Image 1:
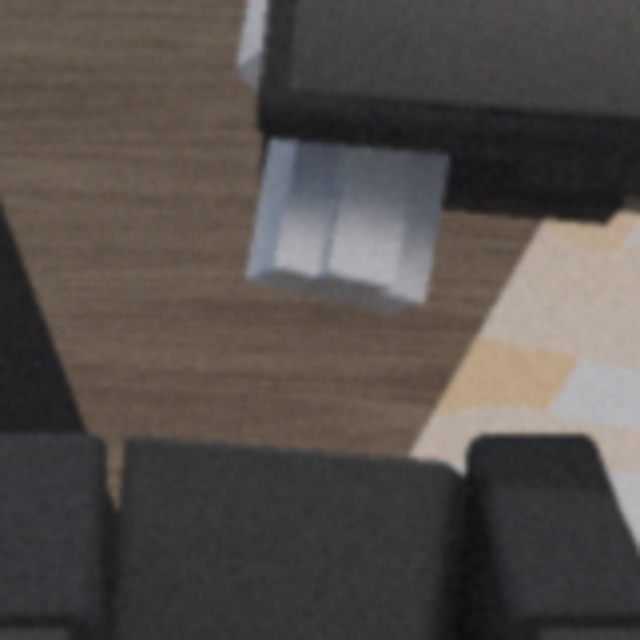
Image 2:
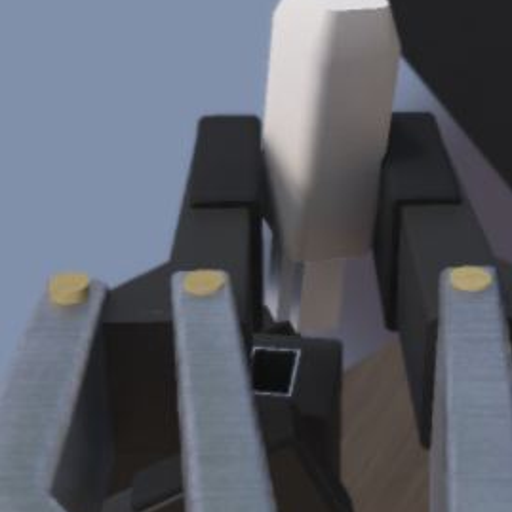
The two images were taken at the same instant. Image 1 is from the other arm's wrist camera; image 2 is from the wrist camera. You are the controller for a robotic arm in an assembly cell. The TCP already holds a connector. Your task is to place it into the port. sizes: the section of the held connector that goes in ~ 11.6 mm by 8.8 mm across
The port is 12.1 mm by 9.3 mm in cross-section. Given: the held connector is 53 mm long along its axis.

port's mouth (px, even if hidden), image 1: (305, 457)
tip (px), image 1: (334, 292)
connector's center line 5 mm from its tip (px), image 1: (345, 226)
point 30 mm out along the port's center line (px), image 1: (346, 33)
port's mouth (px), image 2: (271, 371)
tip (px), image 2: (303, 309)
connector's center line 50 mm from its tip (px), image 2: (338, 12)
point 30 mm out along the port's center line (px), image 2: (269, 207)
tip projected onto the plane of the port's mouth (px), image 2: (303, 374)
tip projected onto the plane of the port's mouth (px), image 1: (318, 461)
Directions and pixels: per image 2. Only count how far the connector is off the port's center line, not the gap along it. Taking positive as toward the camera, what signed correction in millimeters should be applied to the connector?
-0.8 mm
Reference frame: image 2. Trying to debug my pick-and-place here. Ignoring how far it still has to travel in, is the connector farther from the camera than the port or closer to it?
Closer
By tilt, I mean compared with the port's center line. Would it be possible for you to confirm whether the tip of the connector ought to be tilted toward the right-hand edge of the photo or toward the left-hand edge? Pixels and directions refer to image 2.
It ought to be tilted toward the right-hand edge.
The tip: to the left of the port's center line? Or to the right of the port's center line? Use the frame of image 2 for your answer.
right
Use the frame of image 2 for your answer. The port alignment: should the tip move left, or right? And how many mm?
left, 5.2 mm
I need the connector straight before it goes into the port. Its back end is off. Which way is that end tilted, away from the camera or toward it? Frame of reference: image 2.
Toward the camera.
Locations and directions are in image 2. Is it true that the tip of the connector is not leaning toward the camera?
Yes
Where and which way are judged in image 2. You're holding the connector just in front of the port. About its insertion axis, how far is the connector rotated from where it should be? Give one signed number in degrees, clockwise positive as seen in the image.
-26.9°
